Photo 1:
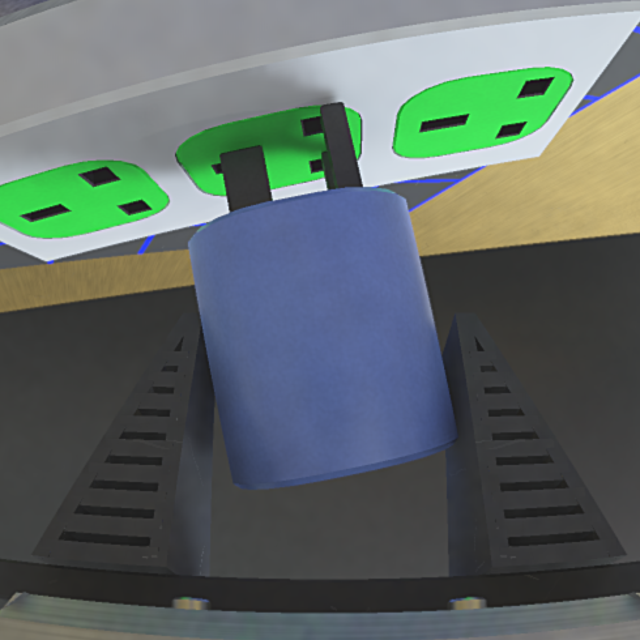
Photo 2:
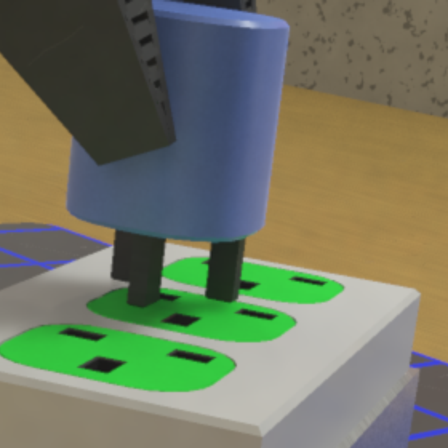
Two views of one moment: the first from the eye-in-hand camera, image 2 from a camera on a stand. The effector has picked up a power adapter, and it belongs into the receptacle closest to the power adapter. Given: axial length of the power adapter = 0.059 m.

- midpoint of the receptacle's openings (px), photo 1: (274, 156)
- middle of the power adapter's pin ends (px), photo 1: (280, 143)
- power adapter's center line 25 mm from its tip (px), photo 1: (306, 272)
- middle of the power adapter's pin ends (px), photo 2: (156, 297)
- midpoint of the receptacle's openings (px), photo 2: (192, 313)
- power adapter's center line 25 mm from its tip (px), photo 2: (169, 179)
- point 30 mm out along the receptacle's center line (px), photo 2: (209, 169)
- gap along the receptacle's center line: 1.2 mm
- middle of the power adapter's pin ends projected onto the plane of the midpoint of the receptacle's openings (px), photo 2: (156, 303)
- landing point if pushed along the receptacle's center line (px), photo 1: (279, 137)
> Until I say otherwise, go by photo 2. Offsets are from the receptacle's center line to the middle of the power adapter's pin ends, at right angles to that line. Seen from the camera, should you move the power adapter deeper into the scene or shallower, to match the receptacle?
Shallower
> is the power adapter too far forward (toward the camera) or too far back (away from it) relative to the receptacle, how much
too far back, 4.8 mm
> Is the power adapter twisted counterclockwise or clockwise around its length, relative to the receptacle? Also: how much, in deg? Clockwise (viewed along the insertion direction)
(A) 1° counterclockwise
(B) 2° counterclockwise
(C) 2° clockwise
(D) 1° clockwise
C
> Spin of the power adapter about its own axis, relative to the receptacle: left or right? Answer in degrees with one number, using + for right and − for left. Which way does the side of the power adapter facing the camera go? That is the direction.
-2
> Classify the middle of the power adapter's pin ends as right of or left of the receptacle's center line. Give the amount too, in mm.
7.8 mm left
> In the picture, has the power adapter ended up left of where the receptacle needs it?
Yes
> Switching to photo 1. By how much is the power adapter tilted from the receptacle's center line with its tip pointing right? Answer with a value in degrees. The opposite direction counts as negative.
0
